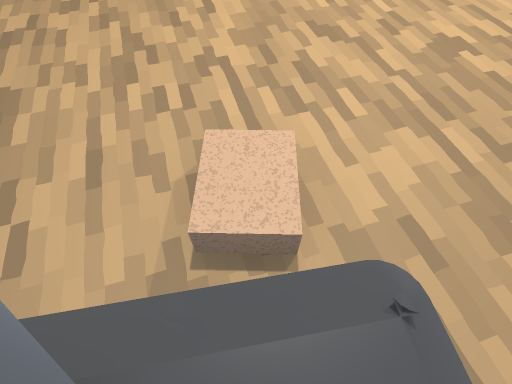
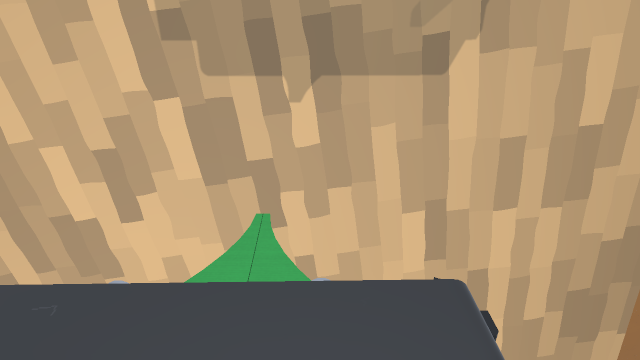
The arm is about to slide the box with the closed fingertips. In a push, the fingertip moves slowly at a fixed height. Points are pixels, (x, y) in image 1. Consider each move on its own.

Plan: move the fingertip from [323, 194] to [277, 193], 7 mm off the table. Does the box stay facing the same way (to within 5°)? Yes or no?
Yes

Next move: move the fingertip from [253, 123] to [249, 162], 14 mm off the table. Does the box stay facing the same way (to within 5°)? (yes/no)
yes

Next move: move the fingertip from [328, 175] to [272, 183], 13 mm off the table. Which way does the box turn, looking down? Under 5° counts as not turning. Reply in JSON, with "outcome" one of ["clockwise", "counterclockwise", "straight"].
{"outcome": "straight"}
